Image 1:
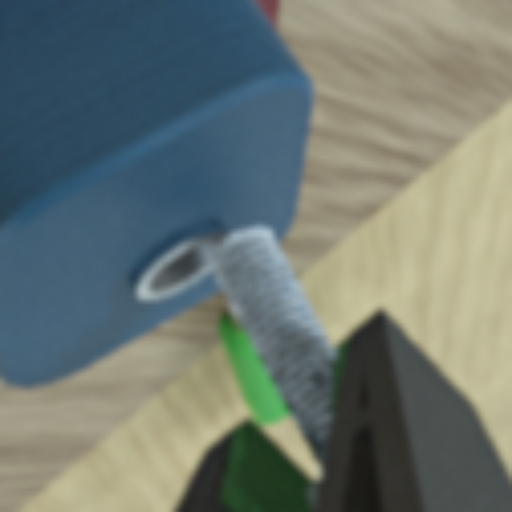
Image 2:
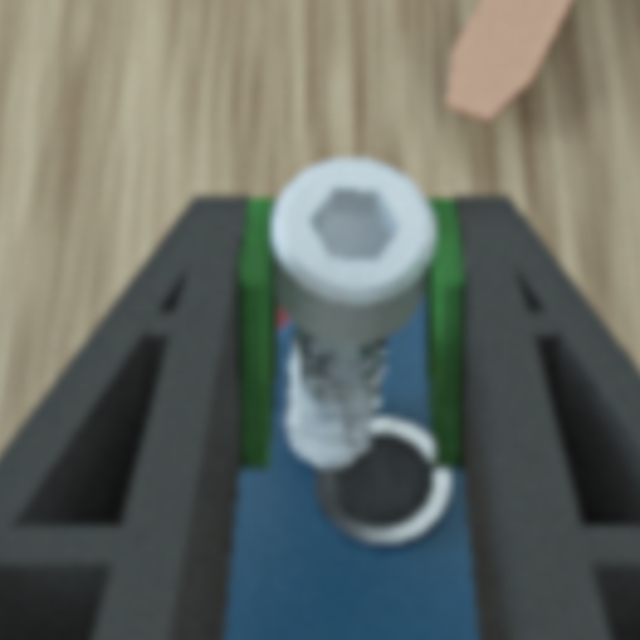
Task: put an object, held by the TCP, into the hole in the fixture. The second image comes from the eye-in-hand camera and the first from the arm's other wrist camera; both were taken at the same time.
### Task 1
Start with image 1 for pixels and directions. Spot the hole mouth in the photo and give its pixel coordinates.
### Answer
(185, 266)
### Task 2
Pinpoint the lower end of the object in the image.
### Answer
(238, 247)
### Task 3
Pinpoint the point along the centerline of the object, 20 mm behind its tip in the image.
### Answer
(321, 399)
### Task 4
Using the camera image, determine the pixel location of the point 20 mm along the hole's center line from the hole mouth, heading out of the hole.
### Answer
(286, 416)
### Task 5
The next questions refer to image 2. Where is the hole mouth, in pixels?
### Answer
(381, 479)
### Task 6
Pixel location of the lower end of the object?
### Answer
(329, 426)
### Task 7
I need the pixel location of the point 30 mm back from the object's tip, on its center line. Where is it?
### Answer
(350, 263)
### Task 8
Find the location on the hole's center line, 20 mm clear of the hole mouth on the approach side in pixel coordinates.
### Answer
(384, 353)
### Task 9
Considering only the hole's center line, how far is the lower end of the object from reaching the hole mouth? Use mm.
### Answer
1 mm
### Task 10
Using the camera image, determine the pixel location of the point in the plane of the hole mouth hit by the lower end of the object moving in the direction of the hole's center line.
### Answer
(329, 429)
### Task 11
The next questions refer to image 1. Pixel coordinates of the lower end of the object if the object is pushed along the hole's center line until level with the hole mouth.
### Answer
(235, 242)
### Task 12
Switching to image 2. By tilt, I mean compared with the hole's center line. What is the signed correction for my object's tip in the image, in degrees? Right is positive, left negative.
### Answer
4°
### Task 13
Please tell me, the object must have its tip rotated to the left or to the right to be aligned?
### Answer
To the right.
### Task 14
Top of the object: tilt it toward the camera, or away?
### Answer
Away
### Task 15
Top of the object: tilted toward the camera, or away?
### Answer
Toward
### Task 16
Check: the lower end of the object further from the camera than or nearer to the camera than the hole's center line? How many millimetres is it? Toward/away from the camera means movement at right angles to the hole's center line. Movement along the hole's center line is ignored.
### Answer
Further, 5 mm
